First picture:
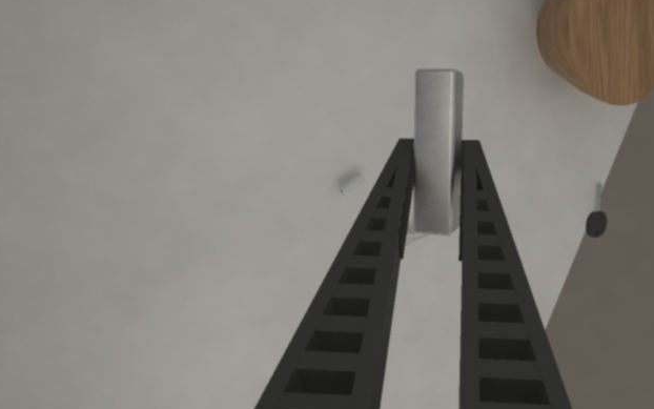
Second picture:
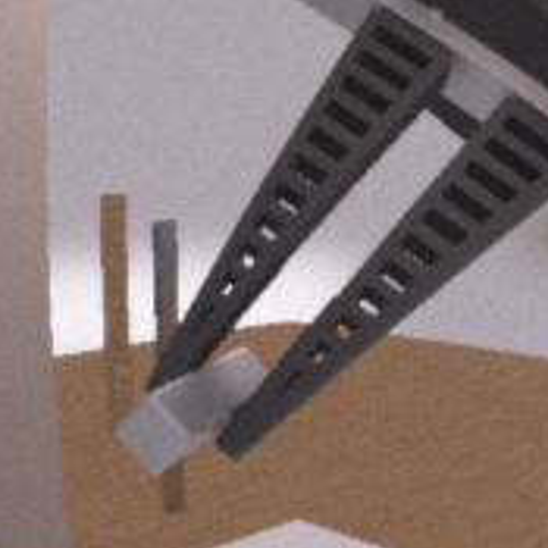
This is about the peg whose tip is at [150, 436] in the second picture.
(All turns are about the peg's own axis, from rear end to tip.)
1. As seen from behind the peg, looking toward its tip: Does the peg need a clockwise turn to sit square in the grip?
yes
